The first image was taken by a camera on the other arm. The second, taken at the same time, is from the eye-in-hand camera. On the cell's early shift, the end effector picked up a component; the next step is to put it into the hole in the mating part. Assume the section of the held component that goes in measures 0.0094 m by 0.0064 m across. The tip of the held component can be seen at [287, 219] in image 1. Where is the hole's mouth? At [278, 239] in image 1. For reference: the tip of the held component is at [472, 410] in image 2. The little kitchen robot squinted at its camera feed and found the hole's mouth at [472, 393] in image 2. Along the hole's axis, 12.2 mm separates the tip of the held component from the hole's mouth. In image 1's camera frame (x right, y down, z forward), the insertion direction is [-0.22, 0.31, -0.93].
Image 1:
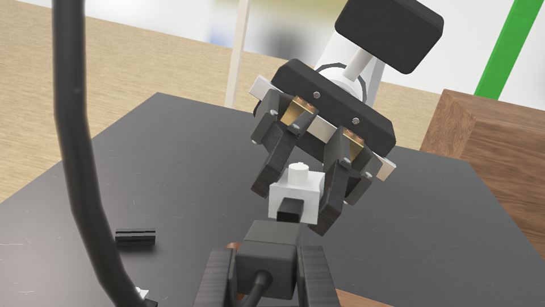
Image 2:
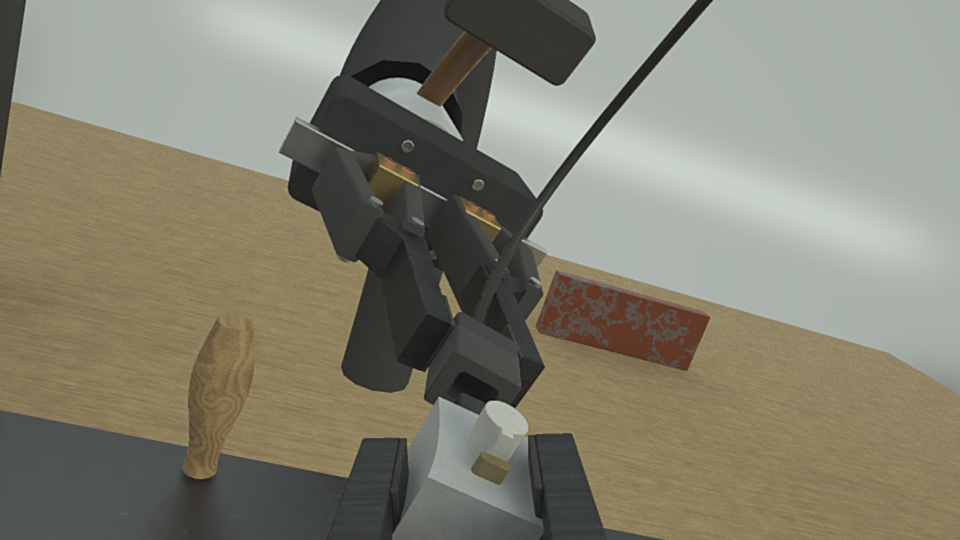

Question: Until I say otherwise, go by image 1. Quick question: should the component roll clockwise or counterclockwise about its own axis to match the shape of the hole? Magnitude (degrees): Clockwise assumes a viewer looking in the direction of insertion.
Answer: clockwise, 4 degrees
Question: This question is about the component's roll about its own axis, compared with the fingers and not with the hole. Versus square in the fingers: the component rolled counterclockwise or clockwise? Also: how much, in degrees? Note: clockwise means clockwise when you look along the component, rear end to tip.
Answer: clockwise, 29 degrees
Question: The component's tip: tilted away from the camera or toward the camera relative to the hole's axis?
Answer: toward
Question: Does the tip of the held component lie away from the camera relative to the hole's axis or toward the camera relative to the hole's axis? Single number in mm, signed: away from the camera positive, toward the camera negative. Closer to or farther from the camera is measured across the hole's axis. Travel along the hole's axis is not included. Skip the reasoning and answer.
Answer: -2.8
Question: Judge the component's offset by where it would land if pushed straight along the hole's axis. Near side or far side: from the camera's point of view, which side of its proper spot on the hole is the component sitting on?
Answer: Near side
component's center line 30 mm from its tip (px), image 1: [298, 191]
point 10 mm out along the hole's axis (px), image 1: [283, 226]
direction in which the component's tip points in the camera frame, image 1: [-0.21, 0.29, -0.93]
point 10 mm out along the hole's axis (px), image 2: [471, 415]
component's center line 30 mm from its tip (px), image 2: [467, 501]
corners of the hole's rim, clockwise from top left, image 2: [461, 371], [499, 392], [482, 415], [445, 395]
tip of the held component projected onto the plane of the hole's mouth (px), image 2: [473, 383]
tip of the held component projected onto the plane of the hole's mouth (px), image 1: [281, 234]
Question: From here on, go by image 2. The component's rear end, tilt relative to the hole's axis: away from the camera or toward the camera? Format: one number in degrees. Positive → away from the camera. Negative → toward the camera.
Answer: 1
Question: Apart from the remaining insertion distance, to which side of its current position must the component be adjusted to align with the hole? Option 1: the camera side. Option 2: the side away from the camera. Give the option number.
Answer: 2
